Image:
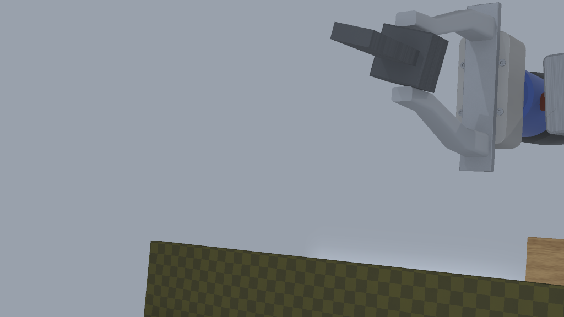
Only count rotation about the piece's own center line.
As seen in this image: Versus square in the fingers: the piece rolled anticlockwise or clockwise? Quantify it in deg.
14.6° clockwise

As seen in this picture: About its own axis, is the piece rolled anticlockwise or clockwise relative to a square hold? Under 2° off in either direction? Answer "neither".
Clockwise

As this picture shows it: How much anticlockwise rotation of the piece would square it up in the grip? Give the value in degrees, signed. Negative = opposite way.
14.6

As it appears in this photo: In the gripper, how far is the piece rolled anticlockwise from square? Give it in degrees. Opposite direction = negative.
-14.6
